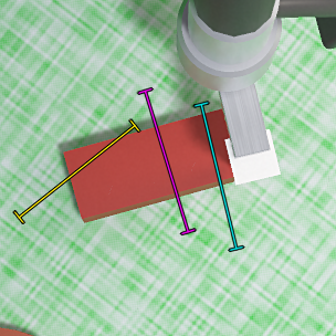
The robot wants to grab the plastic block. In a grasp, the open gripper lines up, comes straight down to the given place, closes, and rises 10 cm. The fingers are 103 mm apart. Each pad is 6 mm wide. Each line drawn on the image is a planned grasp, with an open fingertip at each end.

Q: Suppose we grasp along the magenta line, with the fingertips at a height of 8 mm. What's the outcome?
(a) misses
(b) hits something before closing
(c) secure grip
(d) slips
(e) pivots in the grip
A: c
